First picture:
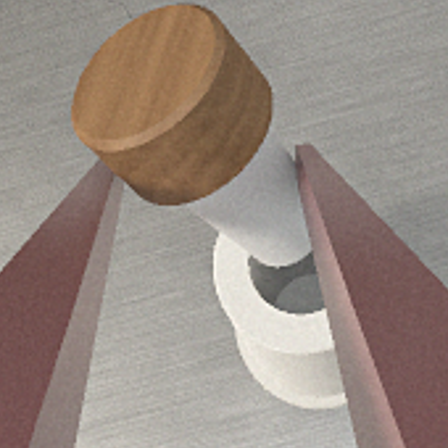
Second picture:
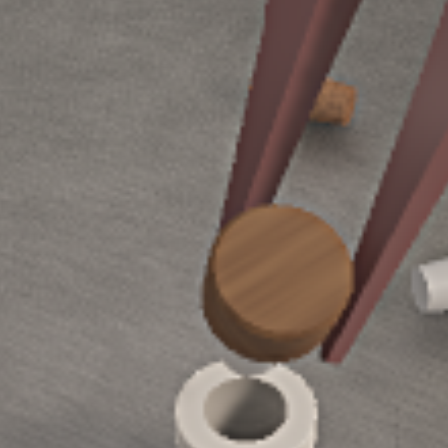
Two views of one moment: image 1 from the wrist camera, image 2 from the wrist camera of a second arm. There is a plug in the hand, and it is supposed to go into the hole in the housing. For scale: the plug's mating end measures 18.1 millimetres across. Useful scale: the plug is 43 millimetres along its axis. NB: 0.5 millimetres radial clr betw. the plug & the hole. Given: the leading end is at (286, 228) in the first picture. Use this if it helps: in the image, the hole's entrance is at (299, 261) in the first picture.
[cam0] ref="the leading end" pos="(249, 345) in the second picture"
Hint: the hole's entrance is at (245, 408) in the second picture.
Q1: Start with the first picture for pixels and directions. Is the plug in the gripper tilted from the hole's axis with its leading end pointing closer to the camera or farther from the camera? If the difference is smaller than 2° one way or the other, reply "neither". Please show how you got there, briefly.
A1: Leading end at (286, 228)
30 mm back along its center line: (190, 123)
If it were straight, that would be at (265, 157)
The difference has a component of 62.6 px farther from the camera
At about 6.5 px/mm, that's 62.6 / 6.5 = 9.6 mm
Its upper end leans asin(9.6 / 30) = 19° that way, so its leading end points closer to the camera
Answer: Closer
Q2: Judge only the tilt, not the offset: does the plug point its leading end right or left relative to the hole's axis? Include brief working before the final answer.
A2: Leading end at (286, 228)
30 mm back along its center line: (190, 123)
If it were straight, that would be at (265, 157)
The difference has a component of 64.5 px left
At about 7.09 px/mm, that's 64.5 / 7.09 = 9.1 mm
Its upper end leans asin(9.1 / 30) = 18° that way, so its leading end points right
Answer: Right
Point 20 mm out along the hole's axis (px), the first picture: (289, 225)
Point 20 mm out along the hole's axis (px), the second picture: (246, 347)
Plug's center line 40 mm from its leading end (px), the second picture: (279, 274)
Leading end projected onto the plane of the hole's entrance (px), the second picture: (249, 408)
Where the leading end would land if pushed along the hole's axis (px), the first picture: (297, 265)
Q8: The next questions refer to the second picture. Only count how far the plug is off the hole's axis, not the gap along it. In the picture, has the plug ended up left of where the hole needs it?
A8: No
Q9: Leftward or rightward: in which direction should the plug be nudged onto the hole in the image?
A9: Leftward
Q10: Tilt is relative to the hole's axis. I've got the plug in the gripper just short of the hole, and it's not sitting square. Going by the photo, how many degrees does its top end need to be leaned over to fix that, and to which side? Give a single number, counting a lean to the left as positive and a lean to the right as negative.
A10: 7°
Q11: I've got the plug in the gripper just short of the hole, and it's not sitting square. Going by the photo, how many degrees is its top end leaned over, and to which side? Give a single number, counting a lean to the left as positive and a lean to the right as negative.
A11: -7°
